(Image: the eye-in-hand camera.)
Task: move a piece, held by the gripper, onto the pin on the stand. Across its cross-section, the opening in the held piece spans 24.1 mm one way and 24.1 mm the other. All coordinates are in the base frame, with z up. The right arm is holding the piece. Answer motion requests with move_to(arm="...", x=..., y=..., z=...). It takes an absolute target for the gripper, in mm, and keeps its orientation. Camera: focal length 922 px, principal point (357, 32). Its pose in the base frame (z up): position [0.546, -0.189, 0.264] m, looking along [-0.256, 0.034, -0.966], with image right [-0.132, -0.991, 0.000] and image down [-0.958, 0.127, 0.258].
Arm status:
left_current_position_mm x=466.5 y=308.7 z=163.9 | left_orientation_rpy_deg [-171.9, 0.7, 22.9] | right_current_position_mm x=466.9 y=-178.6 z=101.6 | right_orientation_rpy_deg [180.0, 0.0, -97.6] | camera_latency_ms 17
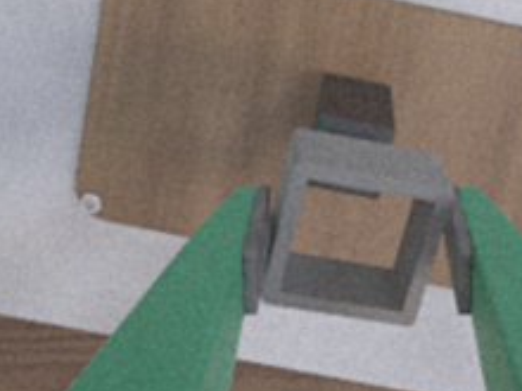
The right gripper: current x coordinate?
466.9

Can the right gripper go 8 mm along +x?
move_to(arm="right", x=474.9, y=-178.6, z=101.6)
